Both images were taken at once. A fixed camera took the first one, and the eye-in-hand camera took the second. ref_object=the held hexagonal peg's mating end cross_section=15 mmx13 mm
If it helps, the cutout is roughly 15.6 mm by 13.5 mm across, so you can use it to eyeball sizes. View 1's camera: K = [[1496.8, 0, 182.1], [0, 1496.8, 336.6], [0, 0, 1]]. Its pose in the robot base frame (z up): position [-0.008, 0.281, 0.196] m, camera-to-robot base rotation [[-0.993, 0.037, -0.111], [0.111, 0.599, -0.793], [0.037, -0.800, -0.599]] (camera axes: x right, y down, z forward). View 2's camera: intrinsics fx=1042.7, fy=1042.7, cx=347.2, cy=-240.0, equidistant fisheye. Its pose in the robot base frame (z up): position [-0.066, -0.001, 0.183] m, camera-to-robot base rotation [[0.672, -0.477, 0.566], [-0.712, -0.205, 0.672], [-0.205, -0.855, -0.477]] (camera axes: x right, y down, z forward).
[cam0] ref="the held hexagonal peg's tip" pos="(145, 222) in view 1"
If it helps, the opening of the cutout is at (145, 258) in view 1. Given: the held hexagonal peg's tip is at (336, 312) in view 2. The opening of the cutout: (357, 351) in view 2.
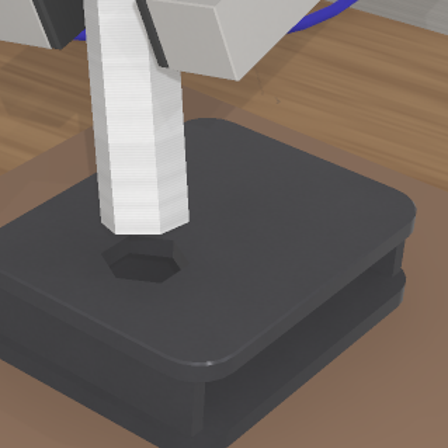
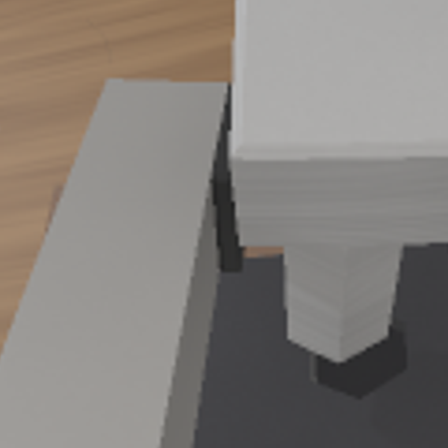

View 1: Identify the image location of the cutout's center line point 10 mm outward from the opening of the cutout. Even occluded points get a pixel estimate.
(146, 209)
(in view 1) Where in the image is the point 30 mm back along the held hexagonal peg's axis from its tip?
(132, 43)
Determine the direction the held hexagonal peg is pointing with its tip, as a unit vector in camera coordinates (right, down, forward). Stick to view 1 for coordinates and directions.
[0.06, 0.92, 0.38]
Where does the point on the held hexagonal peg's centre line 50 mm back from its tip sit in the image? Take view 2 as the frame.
(348, 110)
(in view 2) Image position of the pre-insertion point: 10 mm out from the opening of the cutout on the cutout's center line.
(342, 317)
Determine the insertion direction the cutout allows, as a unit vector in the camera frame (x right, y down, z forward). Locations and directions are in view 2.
[0.20, 0.85, 0.48]
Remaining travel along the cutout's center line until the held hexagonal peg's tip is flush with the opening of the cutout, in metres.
0.0087 m
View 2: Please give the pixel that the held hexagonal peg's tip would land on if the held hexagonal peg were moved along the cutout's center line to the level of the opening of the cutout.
(349, 342)
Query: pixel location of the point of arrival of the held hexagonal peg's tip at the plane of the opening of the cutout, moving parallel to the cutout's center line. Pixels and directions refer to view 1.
(143, 265)
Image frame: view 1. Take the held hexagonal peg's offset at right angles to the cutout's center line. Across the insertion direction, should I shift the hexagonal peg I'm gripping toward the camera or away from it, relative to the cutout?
I should shift it away from the camera.
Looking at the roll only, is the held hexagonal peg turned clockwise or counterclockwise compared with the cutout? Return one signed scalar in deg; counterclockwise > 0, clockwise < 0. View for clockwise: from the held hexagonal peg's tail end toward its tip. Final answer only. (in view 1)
0
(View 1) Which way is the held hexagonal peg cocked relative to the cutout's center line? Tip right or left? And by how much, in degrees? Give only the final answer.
right, 5°
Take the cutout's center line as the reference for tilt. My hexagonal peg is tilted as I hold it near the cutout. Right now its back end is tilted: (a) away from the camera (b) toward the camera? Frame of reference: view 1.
a
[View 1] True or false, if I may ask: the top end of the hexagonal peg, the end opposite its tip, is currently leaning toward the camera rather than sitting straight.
False
